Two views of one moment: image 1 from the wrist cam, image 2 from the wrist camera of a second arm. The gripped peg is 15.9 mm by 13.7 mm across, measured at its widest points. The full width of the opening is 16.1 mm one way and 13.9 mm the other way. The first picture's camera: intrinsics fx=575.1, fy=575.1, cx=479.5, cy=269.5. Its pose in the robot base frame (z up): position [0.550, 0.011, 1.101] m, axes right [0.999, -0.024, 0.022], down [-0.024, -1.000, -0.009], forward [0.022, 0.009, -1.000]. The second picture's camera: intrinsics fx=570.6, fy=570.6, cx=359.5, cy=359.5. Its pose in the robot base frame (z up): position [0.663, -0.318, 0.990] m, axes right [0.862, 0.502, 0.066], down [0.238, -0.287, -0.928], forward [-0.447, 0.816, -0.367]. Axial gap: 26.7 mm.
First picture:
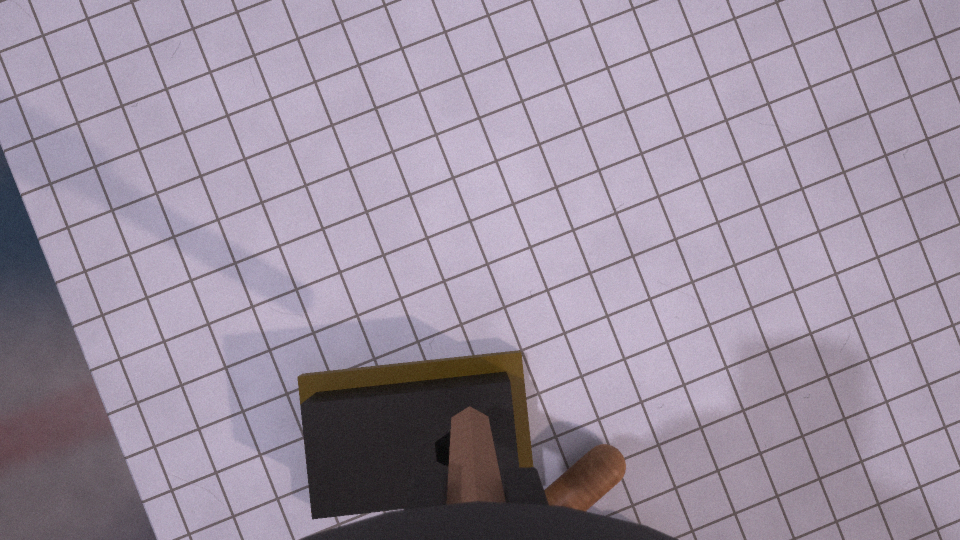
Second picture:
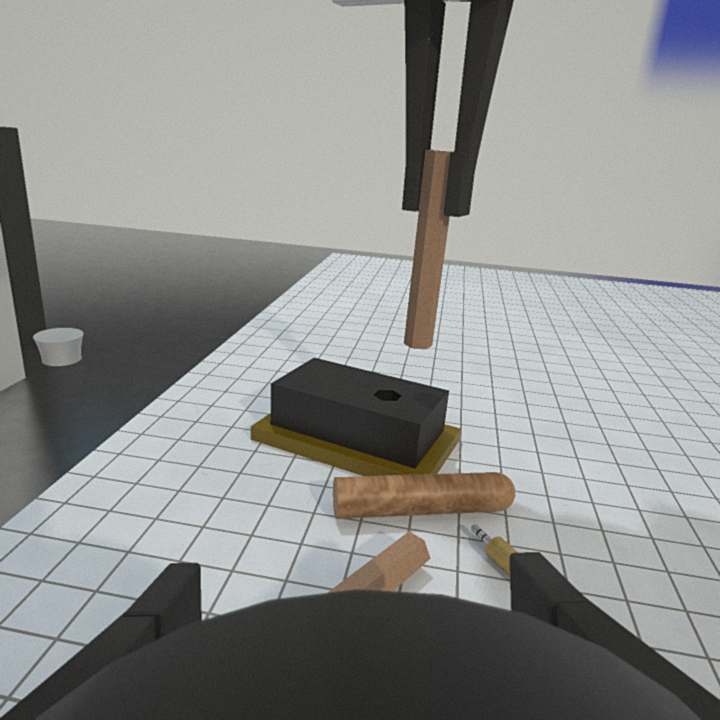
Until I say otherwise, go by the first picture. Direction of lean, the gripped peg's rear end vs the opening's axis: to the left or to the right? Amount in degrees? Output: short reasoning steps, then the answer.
Tip at [470, 427]
50 mm back along its center line: [473, 473]
If it were straight, that would be at [470, 473]
The difference has a component of 2.5 px to the right
At about 3.49 px/mm, that's 2.5 / 3.49 = 0.7 mm
Its rear end leans asin(0.7 / 50) = 1° that way, so its tip points to the left
Final answer: Right, 1°
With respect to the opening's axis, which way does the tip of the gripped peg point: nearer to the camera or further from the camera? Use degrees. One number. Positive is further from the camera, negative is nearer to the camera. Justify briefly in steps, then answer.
Tip at [470, 427]
50 mm back along its center line: [473, 473]
If it were straight, that would be at [470, 473]
The difference has a component of 0.3 px nearer to the camera
At about 3.51 px/mm, that's 0.3 / 3.51 = 0.1 mm
Its rear end leans asin(0.1 / 50) = 0° that way
Final answer: 0
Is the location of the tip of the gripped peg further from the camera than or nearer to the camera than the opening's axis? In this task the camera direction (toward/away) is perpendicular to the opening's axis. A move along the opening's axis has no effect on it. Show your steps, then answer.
The first picture: tip at [470, 427], opening at [452, 450]
The second picture: tip at [417, 344], opening at [387, 395]
Let g be the gap along the axis, d the offset away from the first picture's camera, and s the offset to the right in the first picture
s ≈ 6.6 mm
In the first picture it looks -8.5 mm out along the axis: 0.29 g + 0.96 d - 0.04 s = -8.5
In the second picture it looks 29.0 mm out along the axis: 0.91 g - 0.37 d - 0.2 s = 29.0
Solving: g = 26.6 mm, d = -16.6 mm
Final answer: Nearer
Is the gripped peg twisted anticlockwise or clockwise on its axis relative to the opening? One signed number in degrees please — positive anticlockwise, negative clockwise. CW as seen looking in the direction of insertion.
-5
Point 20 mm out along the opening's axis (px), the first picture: [450, 466]
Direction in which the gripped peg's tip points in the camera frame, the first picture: [-0.04, 0.01, 1.00]
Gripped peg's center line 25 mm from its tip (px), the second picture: [423, 300]
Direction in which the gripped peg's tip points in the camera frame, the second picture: [-0.08, 0.92, 0.37]
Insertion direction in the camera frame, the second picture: [-0.07, 0.93, 0.37]
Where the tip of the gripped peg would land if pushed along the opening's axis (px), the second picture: [413, 389]
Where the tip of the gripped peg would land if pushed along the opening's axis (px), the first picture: [469, 410]
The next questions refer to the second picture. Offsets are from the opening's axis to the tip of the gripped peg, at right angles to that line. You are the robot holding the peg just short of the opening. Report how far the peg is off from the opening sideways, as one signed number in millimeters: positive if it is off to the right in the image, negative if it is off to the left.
+13.7 mm
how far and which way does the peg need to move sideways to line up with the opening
13.7 mm left
